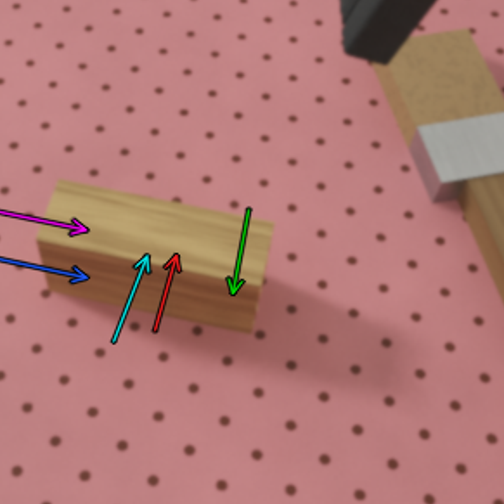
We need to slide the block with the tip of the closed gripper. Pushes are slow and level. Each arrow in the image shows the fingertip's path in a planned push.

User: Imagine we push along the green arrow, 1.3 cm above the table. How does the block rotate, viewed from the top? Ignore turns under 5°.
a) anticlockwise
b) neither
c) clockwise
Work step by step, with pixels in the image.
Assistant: The push goes from (248, 209) to (232, 293).
In the image, it goes mostly down.
The center of mass is at (156, 258). Projected to the push's height, it's at (156, 263).
The push's line passes right of the center of mass.
Pushing down, right of the center of mass, turns it clockwise.
Answer: c
